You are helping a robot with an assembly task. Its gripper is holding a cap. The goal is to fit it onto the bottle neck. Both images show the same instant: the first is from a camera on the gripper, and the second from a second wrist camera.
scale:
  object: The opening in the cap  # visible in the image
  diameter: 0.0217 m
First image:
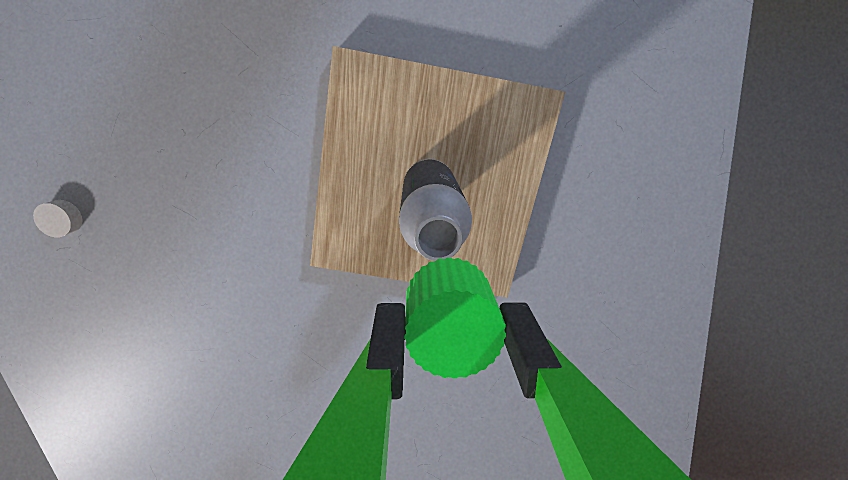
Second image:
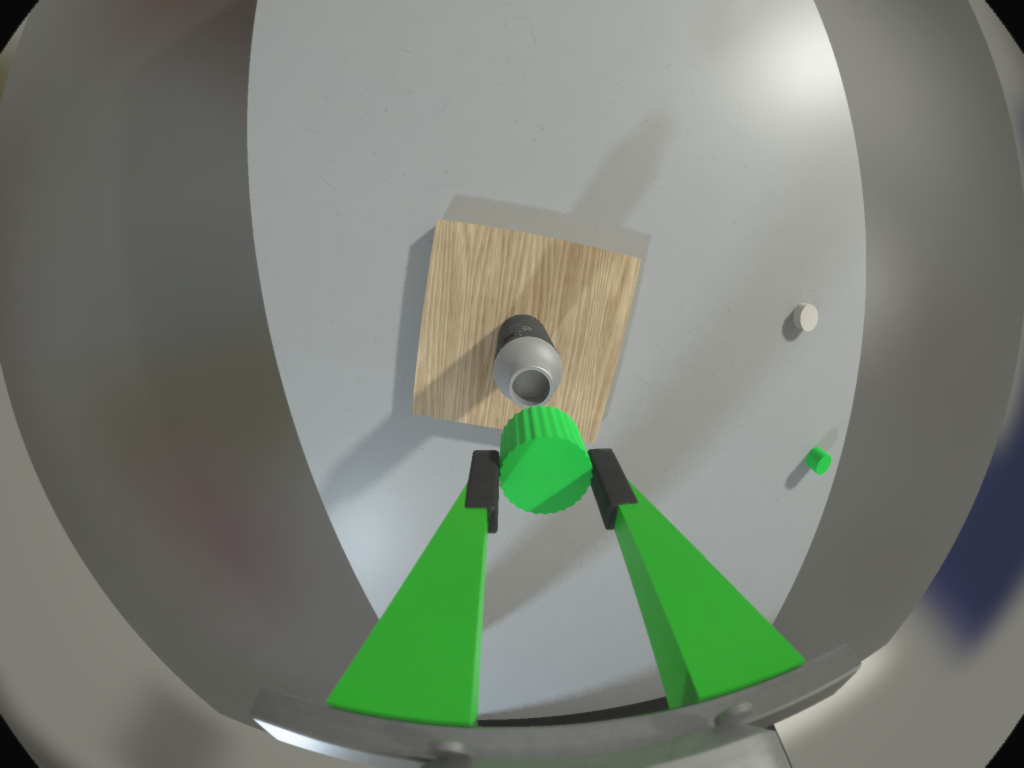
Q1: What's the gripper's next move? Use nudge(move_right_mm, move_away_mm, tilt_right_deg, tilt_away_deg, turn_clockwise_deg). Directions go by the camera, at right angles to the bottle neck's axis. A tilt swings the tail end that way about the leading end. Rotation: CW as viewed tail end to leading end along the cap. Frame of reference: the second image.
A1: nudge(0.0, 0.0, 0, 0, 0)
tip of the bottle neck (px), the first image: (438, 239)
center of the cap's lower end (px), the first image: (448, 296)
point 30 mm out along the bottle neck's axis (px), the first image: (443, 267)
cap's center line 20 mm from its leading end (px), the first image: (454, 333)
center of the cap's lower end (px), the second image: (540, 442)
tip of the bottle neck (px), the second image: (531, 388)
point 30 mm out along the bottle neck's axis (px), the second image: (535, 414)
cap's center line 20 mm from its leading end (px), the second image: (545, 475)
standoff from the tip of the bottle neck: 52.4 mm
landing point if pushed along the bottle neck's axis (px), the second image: (531, 388)
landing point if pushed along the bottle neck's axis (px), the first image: (438, 238)
